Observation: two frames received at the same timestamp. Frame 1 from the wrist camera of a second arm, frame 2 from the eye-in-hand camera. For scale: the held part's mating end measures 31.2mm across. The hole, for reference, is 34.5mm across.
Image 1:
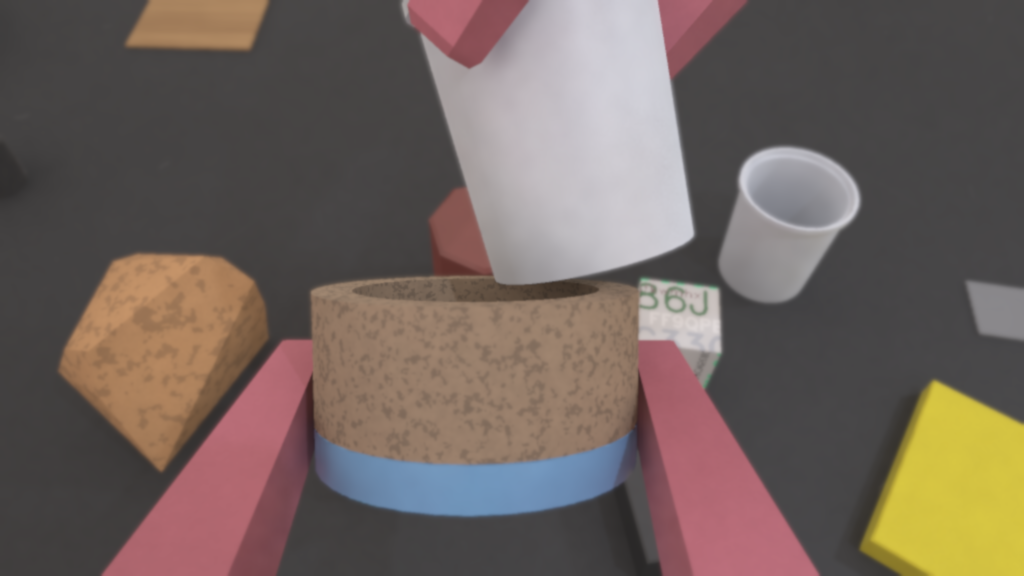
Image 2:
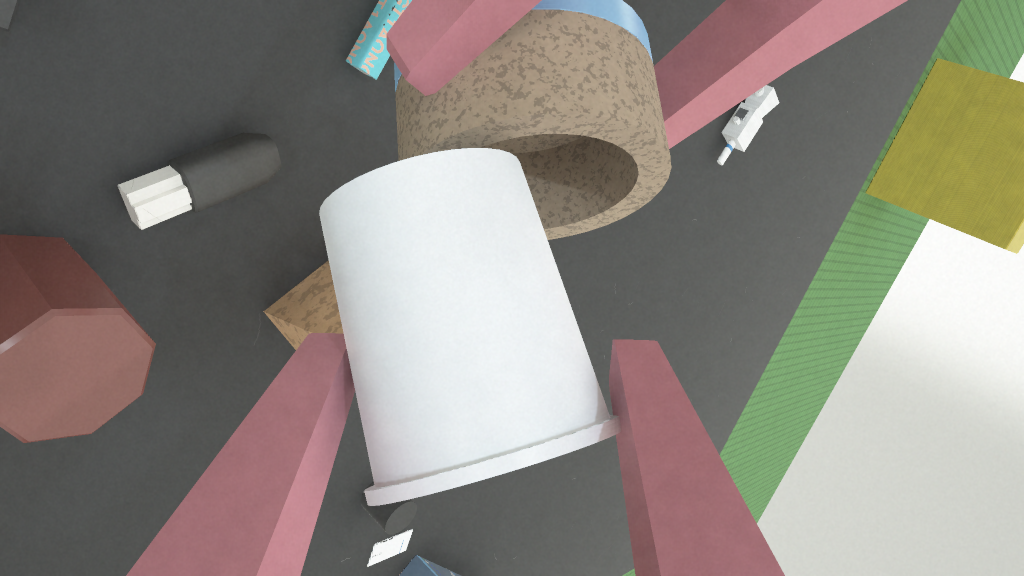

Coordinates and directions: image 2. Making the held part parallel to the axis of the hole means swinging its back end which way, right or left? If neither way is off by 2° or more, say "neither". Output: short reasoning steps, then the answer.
Leading end at (422,192)
30 mm back along its center line: (475,382)
If it were straight, that would be at (433,385)
The difference has a component of 39.7 px right
At about 7.02 px/mm, that's 39.7 / 7.02 = 5.7 mm
Its back end leans asin(5.7 / 30) = 11° that way, so its leading end points left
Final answer: left
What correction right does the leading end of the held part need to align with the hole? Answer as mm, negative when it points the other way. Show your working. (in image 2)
Leading end at (422,192), hole at (535,188)
Gap along the axis ≈ 4.1 mm
Pushed straight in, it lands at (420,168)
Its miss has a component of 112.6 px left
Scale that way ≈ 6.21 px/mm
Offset = 112.6 / 6.21 = 18.1 mm
Final answer: 18.1
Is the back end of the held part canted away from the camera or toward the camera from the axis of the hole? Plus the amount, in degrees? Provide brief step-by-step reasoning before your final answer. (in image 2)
If it were straight, the held part would be seen about 63° from end-on
It's seen about 72° from end-on
Its back end leans 72 - 63 = 9° away from the camera, so its leading end points toward the camera
Final answer: away, 9°
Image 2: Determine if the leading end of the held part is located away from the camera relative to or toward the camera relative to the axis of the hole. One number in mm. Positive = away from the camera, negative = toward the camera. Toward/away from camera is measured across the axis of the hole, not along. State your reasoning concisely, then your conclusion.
Image 2: leading end at (422,192), hole at (535,188)
Image 1: leading end at (592,255), hole at (476,288)
Let g be the gap along the axis, d the offset away from image 2's camera, and s the offset to the right in image 2
s ≈ -18.2 mm
In image 2 it looks -1.5 mm out along the axis: 0.89 g + 0.45 d + 0.04 s = -1.5
In image 1 it looks 18.0 mm across the axis (right is positive): -0.85 d - 0.52 s = 18.0
Solving: g = 4.2 mm, d = -10.0 mm
Final answer: -10.0
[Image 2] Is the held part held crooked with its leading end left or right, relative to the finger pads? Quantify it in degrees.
left, 17°
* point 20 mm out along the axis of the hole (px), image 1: (476,144)
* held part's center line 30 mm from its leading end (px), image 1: (547,60)
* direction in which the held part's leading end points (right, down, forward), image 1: [0.24, 0.96, 0.17]
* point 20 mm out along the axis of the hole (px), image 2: (548,301)
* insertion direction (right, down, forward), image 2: [-0.09, -0.94, 0.33]
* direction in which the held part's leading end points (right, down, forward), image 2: [-0.28, -0.95, 0.16]
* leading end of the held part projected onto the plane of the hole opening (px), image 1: (592,281)
